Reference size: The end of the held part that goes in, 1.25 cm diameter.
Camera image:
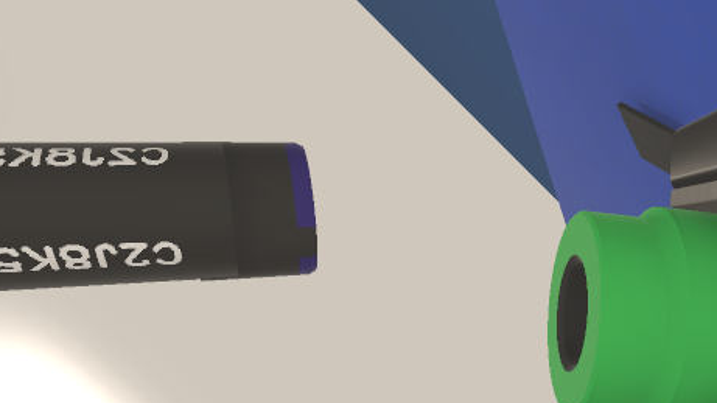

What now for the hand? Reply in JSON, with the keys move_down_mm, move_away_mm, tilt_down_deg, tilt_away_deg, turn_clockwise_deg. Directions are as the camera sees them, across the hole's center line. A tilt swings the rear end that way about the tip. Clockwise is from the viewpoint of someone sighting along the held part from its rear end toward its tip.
{"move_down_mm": 8.9, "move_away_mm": 9.1, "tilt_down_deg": -8, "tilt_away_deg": 7, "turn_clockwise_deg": 0}

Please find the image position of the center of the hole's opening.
(571, 313)

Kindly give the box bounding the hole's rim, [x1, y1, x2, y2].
[558, 260, 586, 366]

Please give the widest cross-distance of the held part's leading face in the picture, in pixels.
125 px

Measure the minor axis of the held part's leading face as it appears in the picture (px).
12 px

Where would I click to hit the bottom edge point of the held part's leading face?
(315, 270)

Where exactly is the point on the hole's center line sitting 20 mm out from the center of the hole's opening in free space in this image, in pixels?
(396, 302)

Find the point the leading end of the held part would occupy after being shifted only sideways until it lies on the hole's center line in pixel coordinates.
(307, 297)

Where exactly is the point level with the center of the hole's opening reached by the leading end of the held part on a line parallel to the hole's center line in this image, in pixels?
(597, 237)
